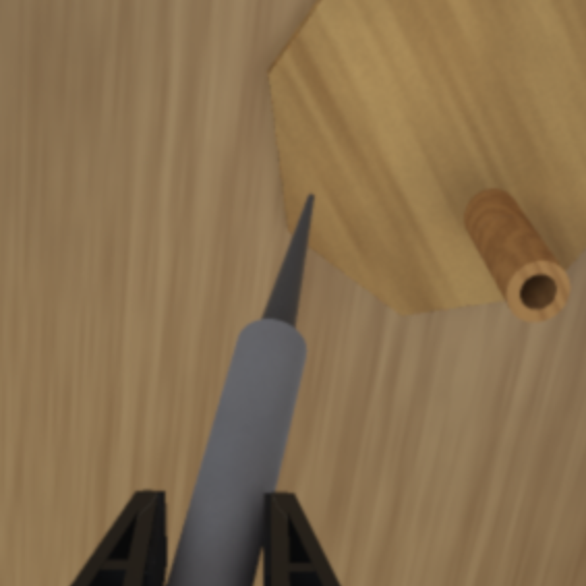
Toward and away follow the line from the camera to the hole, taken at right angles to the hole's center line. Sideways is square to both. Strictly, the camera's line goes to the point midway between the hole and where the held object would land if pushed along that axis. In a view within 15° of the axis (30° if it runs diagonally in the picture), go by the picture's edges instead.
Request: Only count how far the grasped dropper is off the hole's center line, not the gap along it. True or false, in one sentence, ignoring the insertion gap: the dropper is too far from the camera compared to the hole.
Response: False, it is not too far from the camera.

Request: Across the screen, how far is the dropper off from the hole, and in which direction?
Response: 27 mm to the left

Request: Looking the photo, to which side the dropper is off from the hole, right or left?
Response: Left

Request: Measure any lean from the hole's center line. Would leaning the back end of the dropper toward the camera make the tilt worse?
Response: No

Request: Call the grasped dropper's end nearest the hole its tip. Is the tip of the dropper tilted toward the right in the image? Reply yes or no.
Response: yes
